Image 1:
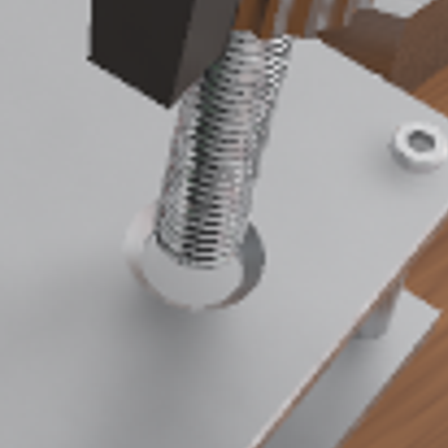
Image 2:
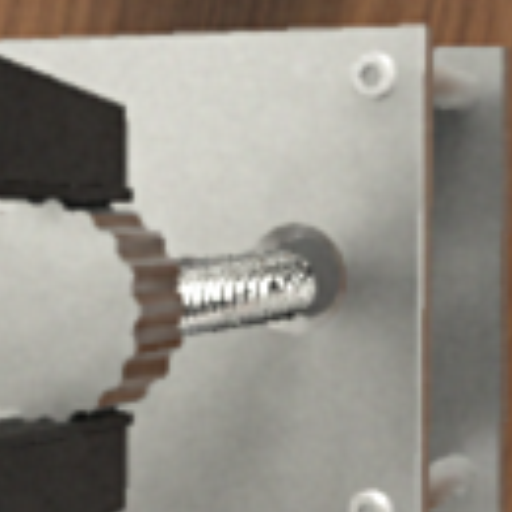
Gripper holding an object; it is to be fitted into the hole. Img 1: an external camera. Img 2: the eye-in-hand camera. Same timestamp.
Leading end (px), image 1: x=197, y=235
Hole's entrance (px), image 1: x=194, y=251
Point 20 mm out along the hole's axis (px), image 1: x=226, y=116
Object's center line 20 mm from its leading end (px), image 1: x=230, y=96
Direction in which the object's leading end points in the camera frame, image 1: [-0.05, 0.66, 0.75]
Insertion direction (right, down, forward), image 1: [-0.05, 0.66, 0.75]
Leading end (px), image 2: x=284, y=284
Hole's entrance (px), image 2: x=296, y=278
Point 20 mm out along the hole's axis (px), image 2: x=212, y=287
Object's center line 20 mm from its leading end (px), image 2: x=197, y=294
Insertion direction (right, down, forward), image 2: [0.39, -0.04, 0.92]
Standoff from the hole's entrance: 3.3 mm
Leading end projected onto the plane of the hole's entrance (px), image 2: x=297, y=283
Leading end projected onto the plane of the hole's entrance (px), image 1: x=192, y=256
